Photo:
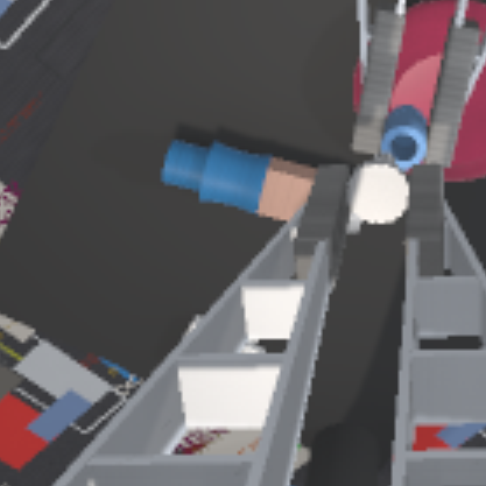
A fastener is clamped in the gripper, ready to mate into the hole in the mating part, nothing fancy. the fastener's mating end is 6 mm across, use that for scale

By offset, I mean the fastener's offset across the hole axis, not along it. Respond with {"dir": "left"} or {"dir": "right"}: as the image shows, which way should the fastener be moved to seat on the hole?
{"dir": "right"}
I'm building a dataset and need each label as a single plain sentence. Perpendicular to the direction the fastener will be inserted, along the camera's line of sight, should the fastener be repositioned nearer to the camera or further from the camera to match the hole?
It should be repositioned nearer to the camera.
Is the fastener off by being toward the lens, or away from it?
Away from the lens, 3 mm.
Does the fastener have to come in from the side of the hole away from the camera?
Yes
